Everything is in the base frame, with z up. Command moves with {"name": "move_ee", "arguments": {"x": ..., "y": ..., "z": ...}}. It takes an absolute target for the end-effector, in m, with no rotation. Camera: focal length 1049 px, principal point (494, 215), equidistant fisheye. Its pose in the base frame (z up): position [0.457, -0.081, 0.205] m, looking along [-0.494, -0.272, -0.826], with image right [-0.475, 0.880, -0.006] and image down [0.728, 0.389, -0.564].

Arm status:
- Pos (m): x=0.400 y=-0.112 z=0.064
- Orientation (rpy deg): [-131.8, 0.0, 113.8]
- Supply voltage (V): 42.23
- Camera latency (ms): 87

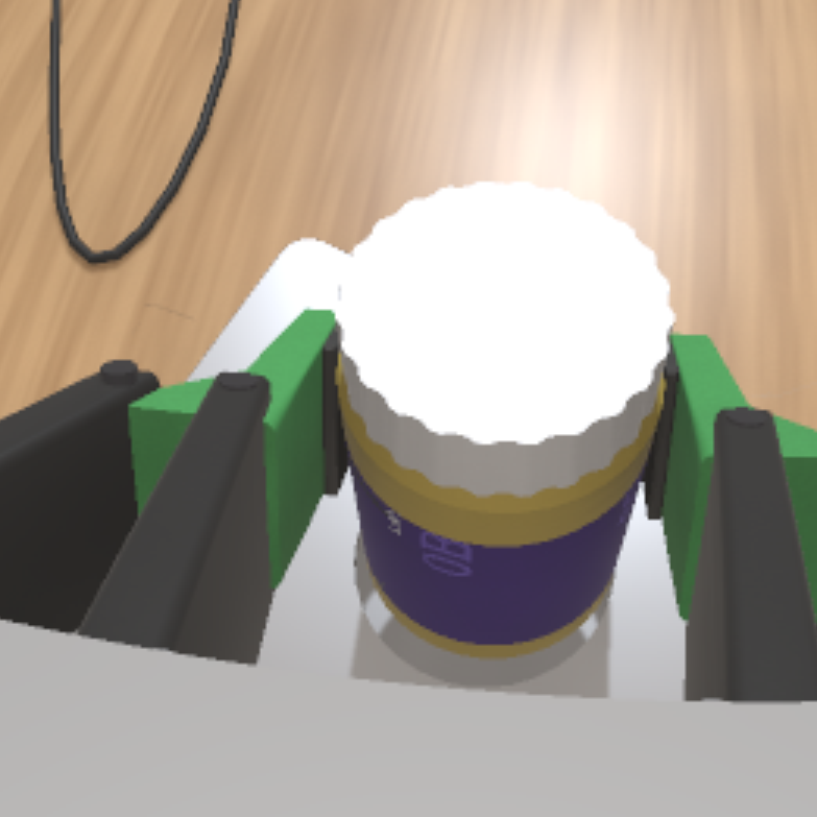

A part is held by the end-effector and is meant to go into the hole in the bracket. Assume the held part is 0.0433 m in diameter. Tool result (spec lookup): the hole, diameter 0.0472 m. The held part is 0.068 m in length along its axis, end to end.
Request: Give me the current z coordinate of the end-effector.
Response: 0.064
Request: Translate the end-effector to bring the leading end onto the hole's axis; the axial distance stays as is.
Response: {"name": "move_ee", "arguments": {"x": 0.401, "y": -0.113, "z": 0.064}}
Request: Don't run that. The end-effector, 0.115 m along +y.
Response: {"name": "move_ee", "arguments": {"x": 0.400, "y": 0.003, "z": 0.064}}
